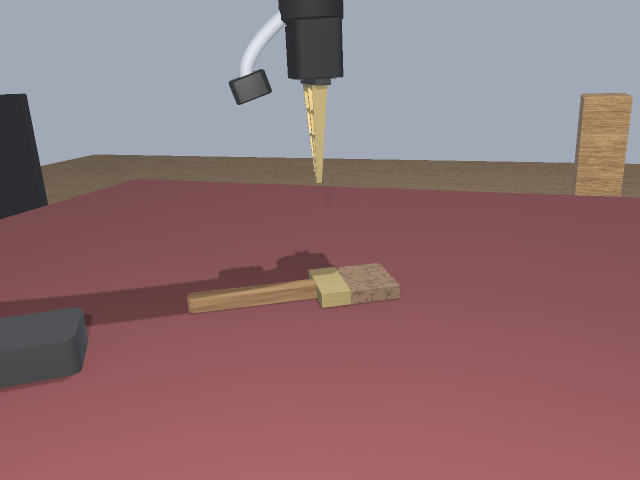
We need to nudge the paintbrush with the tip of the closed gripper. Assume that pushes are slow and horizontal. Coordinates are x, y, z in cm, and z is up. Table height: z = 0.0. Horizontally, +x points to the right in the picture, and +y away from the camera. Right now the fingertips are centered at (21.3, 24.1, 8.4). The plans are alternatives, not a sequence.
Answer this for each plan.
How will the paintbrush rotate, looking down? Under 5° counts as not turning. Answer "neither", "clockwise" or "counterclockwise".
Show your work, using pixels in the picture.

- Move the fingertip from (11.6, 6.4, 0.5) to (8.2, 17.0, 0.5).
Center of mass: (317, 287)
Path: (199, 329) to (188, 282)
Looking along the push, its line passes 11.2 cm left of the center of mass.
Pushing on the left turns it clockwise.
Answer: clockwise

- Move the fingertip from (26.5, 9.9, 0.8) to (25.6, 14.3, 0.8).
Center of mass: (317, 287)
Path: (383, 301) to (368, 282)
Looking along the push, its line passes 4.6 cm right of the center of mass.
Pushing on the right turns it counterclockwise.
Answer: counterclockwise
